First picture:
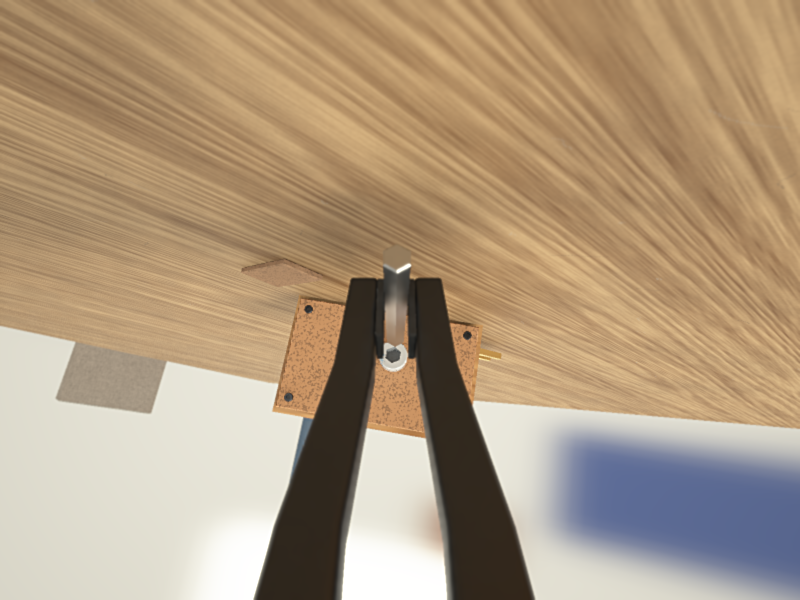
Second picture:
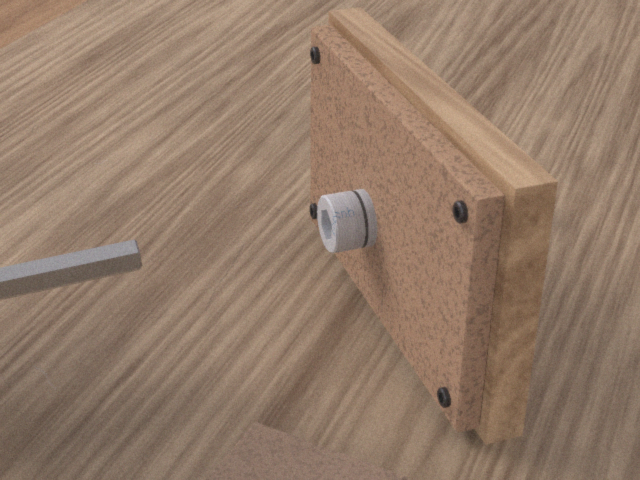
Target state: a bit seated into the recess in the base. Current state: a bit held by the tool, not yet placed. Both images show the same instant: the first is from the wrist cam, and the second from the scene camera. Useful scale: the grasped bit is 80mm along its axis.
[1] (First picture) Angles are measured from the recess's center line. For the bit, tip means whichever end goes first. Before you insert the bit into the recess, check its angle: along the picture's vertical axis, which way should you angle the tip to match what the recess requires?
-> Up
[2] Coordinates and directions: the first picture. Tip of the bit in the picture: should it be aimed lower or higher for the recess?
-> higher
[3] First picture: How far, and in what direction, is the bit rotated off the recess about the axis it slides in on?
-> 10 degrees counterclockwise
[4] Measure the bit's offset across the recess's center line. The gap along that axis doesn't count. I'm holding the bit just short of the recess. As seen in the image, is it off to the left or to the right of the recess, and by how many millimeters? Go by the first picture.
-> To the right, 1.3 mm
